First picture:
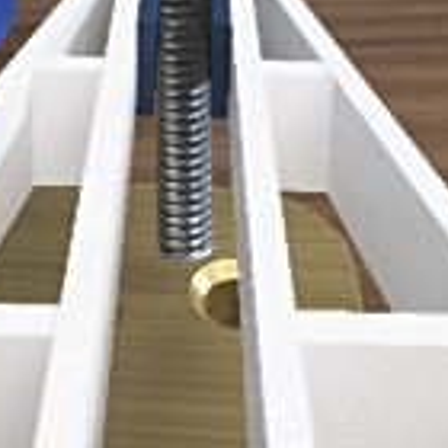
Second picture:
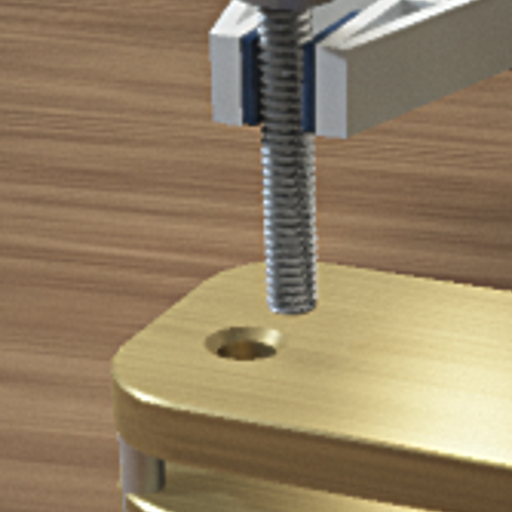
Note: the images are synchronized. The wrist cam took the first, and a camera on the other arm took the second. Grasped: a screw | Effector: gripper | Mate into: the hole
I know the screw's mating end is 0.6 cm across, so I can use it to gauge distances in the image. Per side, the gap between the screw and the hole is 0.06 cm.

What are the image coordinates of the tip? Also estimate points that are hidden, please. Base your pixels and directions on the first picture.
[185, 247]
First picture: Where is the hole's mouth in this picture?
[236, 292]
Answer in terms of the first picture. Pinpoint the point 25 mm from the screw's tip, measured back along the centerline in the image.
[184, 14]
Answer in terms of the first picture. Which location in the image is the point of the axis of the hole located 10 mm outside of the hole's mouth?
[239, 206]
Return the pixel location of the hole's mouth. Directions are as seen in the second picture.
[246, 342]
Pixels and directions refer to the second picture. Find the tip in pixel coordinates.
[292, 305]
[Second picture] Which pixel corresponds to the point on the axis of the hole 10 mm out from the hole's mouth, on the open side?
[244, 263]
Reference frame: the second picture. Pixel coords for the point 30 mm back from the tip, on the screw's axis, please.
[285, 54]
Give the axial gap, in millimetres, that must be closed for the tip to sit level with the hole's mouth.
5 mm
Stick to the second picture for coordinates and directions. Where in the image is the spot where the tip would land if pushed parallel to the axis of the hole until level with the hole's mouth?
[292, 348]
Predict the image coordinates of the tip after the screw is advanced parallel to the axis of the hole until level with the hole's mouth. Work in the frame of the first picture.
[184, 294]
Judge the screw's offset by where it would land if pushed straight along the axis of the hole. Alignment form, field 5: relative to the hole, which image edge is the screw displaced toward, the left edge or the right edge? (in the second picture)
Right edge
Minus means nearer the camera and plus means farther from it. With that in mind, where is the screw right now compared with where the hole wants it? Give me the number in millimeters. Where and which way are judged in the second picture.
-2 mm
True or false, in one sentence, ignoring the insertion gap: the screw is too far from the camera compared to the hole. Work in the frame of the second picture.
False, it is not too far from the camera.
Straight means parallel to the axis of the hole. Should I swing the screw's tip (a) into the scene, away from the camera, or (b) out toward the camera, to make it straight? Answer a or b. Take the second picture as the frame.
b
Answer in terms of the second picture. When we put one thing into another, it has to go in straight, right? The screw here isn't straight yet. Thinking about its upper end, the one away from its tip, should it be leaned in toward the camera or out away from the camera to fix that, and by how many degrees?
Out away from the camera, 5.7 degrees.
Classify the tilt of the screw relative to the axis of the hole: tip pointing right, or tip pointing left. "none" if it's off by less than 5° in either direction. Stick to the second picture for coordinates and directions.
none
